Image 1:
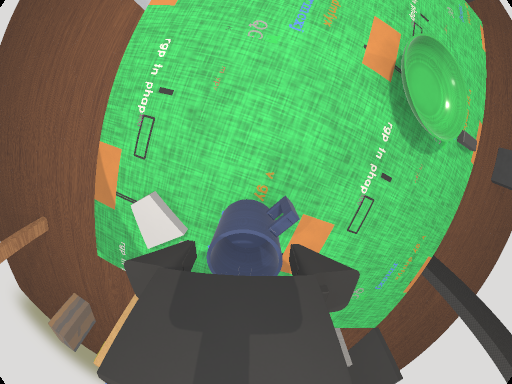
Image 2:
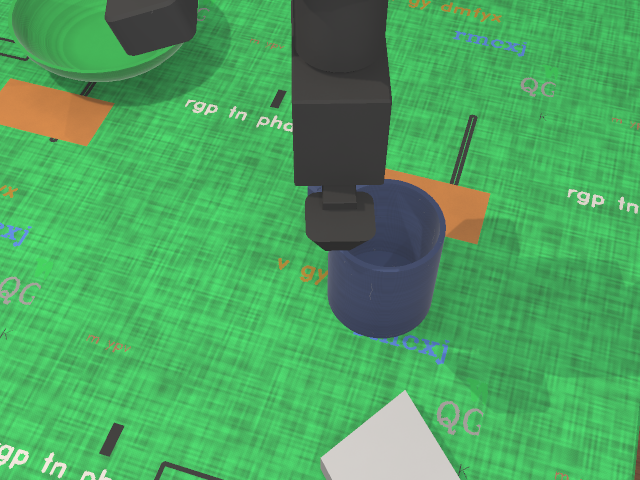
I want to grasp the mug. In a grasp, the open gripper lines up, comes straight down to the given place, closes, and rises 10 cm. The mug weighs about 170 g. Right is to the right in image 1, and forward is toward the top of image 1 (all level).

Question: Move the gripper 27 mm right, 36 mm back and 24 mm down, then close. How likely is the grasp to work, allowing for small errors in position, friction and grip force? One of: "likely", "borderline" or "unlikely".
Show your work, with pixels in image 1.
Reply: Open fingertips: (237, 269) and (311, 268)
Their height above the table: 82 mm
Way in: clear.
Between the pads: nothing. They close 5 mm short of it.
Answer: unlikely
